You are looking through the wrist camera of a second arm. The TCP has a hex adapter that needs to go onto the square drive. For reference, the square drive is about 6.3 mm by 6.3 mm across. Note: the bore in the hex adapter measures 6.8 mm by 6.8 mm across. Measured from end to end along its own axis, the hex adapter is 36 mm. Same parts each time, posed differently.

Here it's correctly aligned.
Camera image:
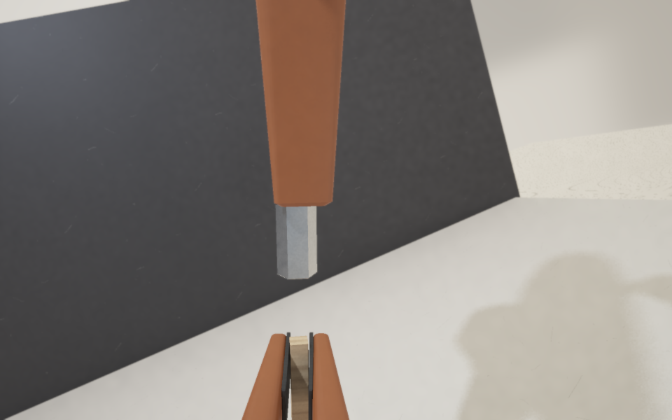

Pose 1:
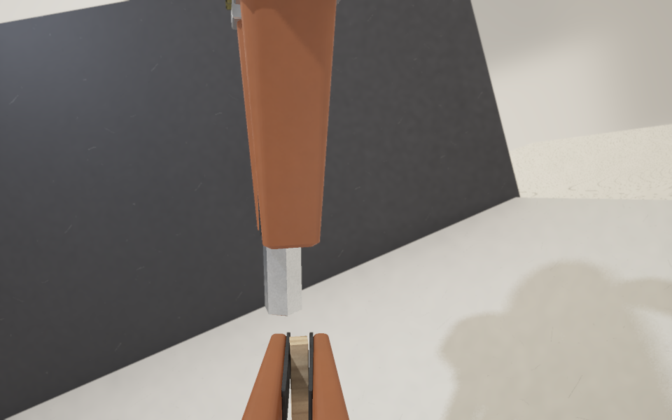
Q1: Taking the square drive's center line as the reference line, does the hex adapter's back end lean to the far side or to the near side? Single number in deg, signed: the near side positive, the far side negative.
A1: 0

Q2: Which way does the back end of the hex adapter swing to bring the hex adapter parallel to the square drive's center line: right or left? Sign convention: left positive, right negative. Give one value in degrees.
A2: 0

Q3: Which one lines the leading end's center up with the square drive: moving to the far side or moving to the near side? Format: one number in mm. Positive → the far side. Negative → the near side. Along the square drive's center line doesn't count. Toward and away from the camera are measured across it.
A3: -2.1

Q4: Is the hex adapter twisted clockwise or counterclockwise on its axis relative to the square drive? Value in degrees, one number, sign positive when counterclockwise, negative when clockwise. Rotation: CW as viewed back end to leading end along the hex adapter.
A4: -19
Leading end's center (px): (283, 308)
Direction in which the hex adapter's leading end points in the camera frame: [0.00, 0.98, 0.18]

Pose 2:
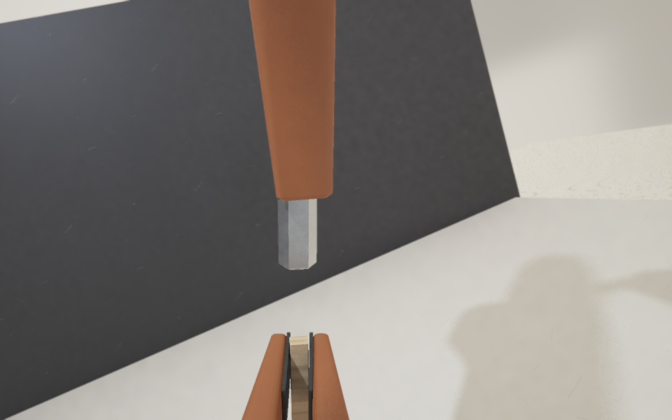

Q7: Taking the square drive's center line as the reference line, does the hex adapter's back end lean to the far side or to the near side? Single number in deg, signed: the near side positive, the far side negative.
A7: 4

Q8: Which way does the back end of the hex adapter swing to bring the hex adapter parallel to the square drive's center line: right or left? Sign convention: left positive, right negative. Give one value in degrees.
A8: 1

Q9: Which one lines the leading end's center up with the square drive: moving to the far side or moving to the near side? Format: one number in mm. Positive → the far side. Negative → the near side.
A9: -7.1

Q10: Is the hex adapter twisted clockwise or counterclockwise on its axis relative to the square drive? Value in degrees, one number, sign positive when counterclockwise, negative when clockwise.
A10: 0
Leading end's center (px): (297, 263)
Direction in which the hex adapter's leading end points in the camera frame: [-0.02, 0.97, 0.24]
